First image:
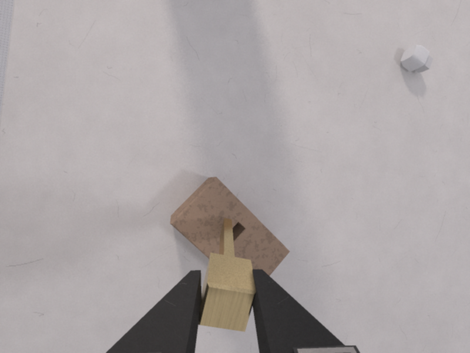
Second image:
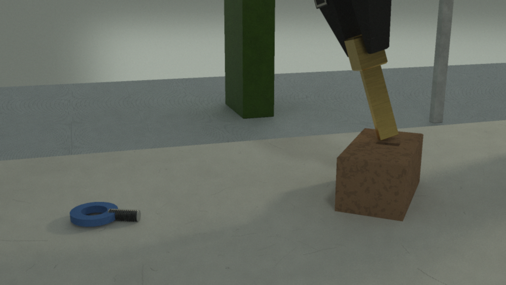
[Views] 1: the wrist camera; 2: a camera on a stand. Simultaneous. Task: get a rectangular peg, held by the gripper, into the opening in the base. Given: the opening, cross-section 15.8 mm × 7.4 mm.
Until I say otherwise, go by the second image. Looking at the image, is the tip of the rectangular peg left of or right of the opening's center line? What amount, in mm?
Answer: 0 mm
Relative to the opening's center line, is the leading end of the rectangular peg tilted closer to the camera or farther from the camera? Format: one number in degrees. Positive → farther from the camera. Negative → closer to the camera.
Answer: -2
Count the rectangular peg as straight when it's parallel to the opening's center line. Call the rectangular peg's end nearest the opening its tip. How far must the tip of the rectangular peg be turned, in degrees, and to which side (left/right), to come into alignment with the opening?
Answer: 18 degrees, left
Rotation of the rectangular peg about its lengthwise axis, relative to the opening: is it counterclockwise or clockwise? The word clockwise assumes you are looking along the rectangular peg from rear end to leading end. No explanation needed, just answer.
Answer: Counterclockwise
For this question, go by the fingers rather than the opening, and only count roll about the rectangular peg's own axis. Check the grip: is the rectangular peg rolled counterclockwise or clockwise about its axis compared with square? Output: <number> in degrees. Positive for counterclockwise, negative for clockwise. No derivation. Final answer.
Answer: -12
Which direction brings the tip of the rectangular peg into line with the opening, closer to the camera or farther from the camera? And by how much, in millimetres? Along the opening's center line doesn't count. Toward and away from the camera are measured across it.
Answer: 9 mm closer
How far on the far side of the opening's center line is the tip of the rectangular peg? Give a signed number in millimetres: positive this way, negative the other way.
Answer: 9
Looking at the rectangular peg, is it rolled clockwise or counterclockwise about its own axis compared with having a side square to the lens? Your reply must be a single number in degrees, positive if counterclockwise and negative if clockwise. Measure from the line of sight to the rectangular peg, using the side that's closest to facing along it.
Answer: 20
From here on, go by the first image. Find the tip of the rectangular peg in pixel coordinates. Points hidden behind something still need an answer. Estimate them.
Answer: (225, 227)
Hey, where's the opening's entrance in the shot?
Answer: (234, 233)
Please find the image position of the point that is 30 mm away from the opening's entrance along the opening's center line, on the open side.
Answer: (247, 244)
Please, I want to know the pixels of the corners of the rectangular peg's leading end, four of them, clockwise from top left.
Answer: (224, 218), (231, 219), (226, 236), (220, 235)
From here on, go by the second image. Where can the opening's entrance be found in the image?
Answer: (387, 143)
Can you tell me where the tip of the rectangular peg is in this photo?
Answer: (388, 137)
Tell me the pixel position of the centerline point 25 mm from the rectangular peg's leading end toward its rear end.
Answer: (379, 103)
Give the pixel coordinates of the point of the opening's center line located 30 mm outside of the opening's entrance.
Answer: (390, 101)
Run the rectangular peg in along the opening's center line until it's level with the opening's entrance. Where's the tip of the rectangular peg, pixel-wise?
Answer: (388, 140)
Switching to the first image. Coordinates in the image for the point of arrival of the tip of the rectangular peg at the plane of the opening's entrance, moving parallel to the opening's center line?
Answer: (225, 226)
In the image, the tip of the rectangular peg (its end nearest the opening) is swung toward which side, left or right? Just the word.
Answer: right
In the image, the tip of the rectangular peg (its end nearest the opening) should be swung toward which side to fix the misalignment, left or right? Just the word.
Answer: left
